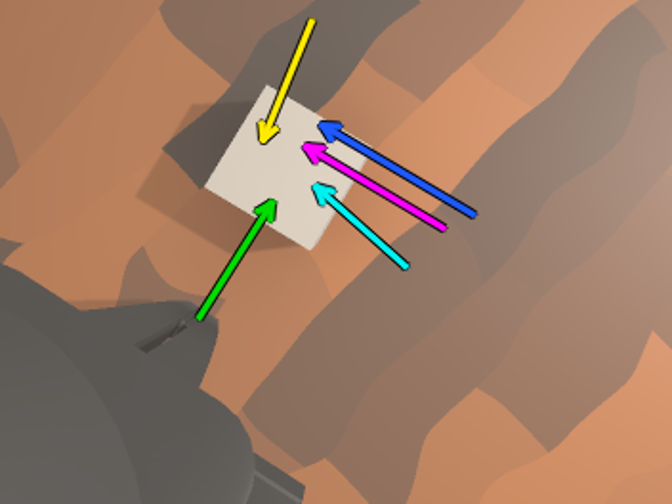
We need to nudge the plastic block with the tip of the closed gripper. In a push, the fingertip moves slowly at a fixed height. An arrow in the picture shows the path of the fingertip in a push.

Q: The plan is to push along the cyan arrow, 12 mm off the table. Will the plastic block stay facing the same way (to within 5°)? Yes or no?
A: Yes
